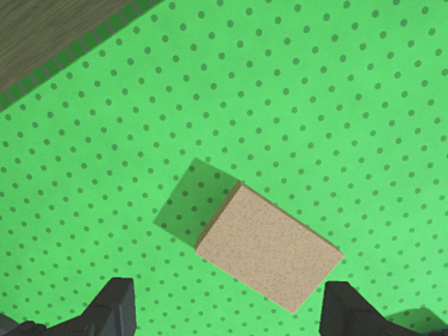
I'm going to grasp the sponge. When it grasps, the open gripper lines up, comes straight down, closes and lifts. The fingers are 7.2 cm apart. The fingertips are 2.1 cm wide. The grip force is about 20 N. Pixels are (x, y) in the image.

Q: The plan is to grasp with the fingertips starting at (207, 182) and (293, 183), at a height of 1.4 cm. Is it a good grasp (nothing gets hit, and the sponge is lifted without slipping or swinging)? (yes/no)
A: no
